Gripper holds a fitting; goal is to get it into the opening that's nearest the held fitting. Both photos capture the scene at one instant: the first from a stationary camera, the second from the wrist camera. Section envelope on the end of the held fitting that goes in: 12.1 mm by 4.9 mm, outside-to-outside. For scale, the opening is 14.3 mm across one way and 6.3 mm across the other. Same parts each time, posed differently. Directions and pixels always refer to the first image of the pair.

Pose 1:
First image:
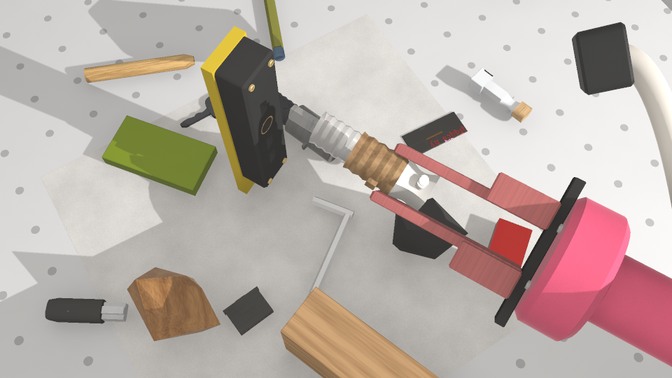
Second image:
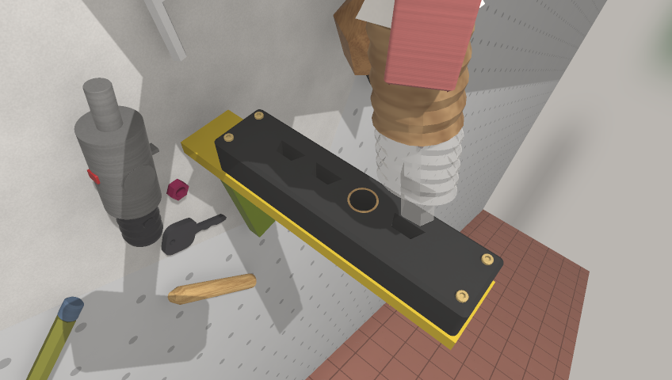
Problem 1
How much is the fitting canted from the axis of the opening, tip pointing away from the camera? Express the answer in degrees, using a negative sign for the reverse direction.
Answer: -9

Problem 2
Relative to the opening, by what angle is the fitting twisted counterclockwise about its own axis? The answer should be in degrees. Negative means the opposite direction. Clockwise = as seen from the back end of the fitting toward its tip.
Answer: -2

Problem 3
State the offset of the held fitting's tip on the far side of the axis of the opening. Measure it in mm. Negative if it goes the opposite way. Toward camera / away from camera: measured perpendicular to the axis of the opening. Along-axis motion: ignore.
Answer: -2

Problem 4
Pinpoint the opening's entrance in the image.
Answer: (263, 107)

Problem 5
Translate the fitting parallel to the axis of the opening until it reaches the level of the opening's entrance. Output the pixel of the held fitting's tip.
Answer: (267, 97)

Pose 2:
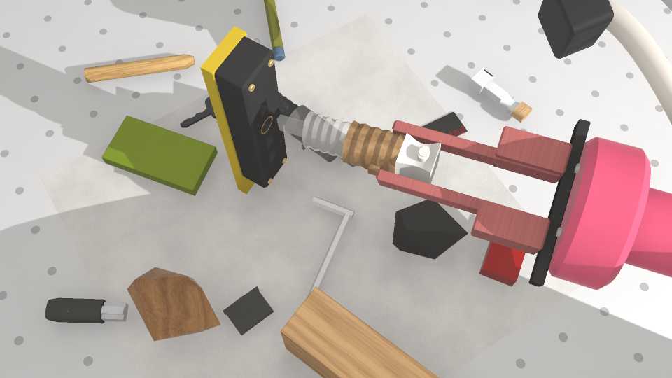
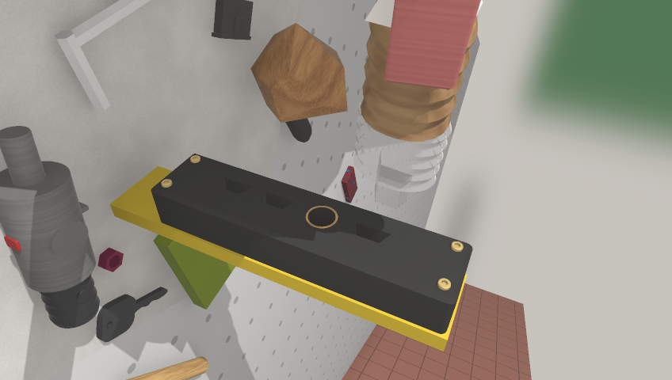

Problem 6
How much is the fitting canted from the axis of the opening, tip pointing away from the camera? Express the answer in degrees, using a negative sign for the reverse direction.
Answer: 0

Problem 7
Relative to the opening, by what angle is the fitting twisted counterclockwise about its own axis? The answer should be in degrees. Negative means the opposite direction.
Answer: 0

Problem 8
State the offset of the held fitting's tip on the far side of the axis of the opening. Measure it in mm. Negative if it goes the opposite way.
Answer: -5

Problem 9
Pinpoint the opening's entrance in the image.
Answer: (263, 107)

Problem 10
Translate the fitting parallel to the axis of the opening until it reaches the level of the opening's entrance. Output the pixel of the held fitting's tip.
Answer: (258, 110)

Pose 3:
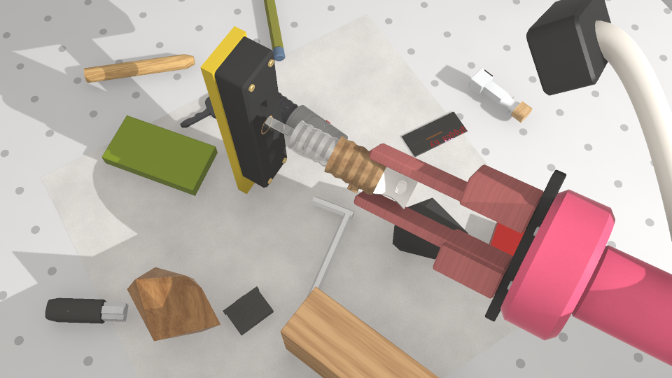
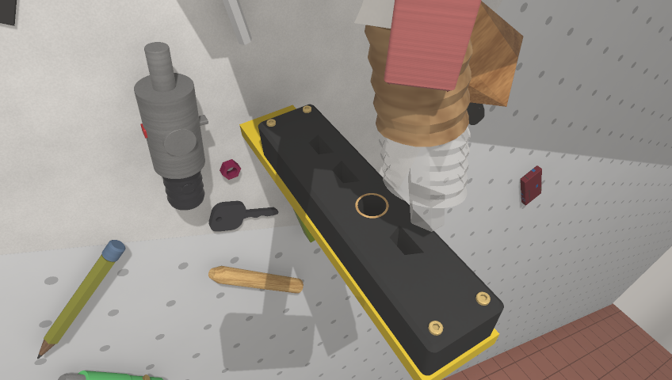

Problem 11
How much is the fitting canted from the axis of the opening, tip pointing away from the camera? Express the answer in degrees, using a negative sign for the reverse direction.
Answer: -8

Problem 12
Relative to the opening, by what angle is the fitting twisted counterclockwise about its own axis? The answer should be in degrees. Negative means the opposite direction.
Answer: 22

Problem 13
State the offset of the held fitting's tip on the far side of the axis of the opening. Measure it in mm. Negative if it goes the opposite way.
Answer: -4

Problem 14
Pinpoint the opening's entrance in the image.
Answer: (263, 107)

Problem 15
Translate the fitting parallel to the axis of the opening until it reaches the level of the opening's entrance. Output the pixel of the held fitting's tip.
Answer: (257, 114)
